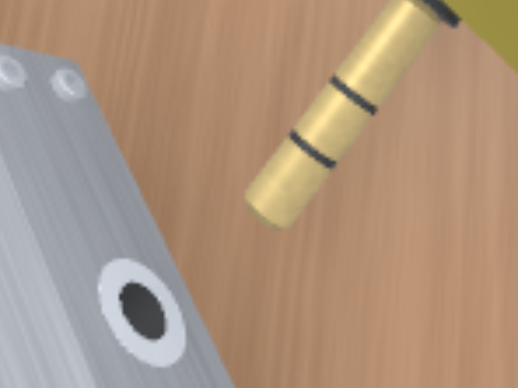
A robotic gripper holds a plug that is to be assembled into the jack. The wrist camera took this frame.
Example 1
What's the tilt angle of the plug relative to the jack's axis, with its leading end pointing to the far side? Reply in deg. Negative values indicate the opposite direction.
-10
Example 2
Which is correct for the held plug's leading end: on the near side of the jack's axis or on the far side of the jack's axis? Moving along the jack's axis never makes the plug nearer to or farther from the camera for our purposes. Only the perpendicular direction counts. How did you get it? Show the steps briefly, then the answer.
Leading end at (261, 217), jack at (143, 310)
Gap along the axis ≈ 13.1 mm
Pushed straight in, it lands at (175, 286)
Its miss has a component of 39.8 px to the far side
Scale that way ≈ 5.2 px/mm
Offset = 39.8 / 5.2 = 7.7 mm
Answer: Far side
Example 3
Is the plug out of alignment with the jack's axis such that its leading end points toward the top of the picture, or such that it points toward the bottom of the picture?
Down
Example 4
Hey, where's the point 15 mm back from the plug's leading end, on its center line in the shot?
(343, 108)
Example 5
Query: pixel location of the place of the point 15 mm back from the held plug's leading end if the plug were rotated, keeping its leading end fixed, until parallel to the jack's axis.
(363, 134)
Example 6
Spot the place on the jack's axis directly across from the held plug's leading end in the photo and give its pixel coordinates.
(236, 235)
